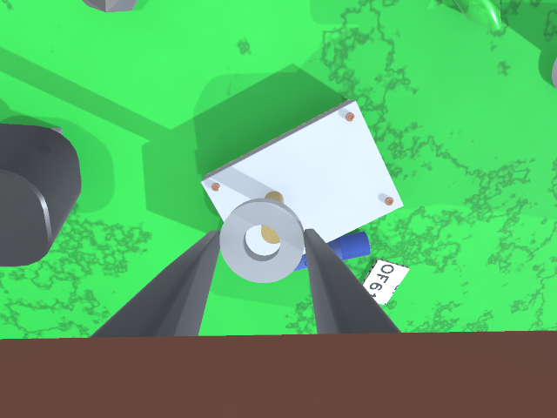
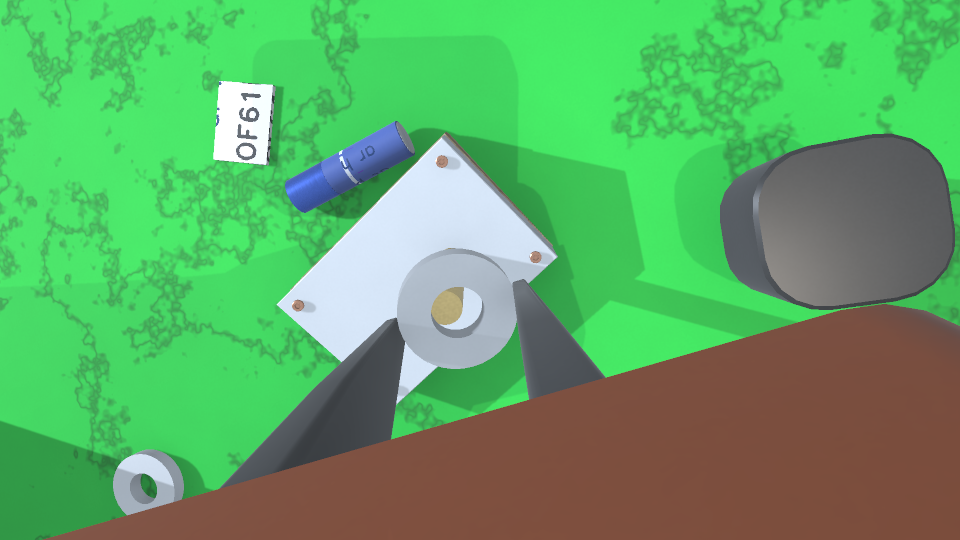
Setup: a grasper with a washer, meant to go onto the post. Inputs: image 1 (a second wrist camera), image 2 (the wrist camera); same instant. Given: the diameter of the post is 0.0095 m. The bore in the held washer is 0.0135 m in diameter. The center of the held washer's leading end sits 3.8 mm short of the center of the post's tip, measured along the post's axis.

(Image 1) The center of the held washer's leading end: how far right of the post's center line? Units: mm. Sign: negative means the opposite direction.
-4
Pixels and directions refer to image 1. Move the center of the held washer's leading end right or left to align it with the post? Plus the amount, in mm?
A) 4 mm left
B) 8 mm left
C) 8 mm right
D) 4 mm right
D
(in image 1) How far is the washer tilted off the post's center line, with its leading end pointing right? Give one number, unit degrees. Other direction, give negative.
6
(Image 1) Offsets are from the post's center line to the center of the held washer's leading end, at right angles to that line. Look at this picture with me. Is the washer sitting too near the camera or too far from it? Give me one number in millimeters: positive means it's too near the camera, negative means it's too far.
-1 mm
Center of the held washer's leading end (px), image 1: (263, 238)
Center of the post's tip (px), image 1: (273, 231)
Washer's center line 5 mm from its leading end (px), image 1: (261, 242)
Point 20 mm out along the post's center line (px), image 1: (273, 250)
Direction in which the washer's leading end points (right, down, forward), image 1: [0.10, -0.24, 0.97]
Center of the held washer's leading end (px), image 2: (456, 305)
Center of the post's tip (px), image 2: (444, 308)
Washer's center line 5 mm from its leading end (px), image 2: (457, 311)
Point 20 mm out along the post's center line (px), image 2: (440, 336)
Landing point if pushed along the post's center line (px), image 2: (456, 300)
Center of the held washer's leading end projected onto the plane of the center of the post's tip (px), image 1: (263, 234)
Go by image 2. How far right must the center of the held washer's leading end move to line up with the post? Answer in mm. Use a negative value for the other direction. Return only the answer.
-3
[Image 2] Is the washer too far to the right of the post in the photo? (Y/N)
Y
